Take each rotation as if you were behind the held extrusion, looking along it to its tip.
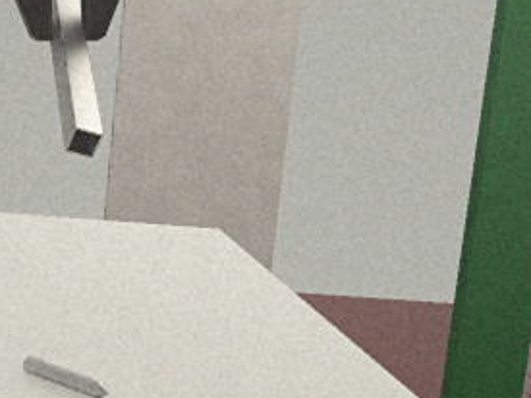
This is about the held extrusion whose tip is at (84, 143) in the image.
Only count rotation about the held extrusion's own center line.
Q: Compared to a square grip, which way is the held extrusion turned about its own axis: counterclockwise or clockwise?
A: Counterclockwise
